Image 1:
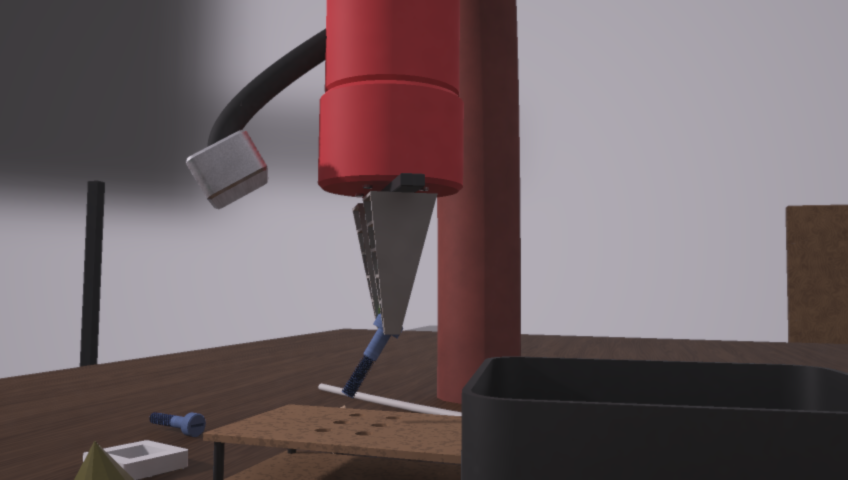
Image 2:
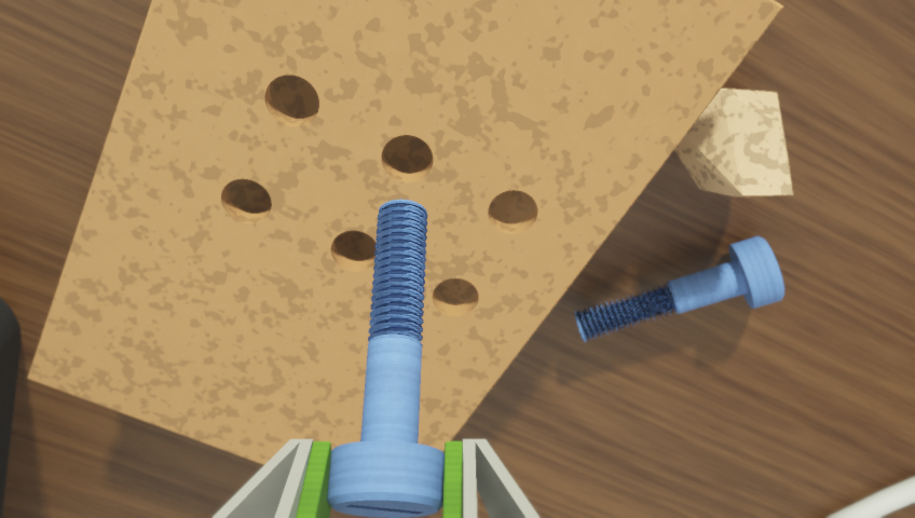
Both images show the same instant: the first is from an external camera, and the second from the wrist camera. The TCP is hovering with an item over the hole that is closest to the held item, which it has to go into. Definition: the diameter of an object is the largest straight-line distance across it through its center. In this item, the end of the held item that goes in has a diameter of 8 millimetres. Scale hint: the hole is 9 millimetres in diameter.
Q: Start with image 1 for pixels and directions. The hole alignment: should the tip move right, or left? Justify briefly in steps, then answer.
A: Tip at [347, 395], hole at [341, 422]
Gap along the axis ≈ 13.9 mm
Pushed straight in, it lands at [346, 422]
Its miss has a component of 5.3 px right
Scale that way ≈ 1.94 px/mm
Offset = 5.3 / 1.94 = 2.7 mm
Answer: left
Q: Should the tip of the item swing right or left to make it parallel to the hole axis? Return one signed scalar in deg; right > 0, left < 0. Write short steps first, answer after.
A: Tip at [347, 395]
30 mm back along its center line: [377, 344]
If it were straight, that would be at [348, 337]
The difference has a component of 28.9 px right
At about 1.91 px/mm, that's 28.9 / 1.91 = 15.1 mm
Its tail end leans asin(15.1 / 30) = 30° that way, so its tip points left
Answer: 30
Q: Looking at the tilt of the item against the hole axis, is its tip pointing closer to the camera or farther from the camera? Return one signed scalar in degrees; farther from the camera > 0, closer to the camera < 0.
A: -3
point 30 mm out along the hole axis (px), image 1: [342, 363]
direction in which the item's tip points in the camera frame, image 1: [-0.51, 0.85, -0.15]
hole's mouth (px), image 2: [407, 159]
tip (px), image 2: [403, 211]
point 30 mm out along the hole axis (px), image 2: [393, 249]
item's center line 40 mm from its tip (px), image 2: [387, 469]
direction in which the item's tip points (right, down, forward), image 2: [0.01, -0.88, 0.47]
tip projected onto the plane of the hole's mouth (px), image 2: [408, 173]
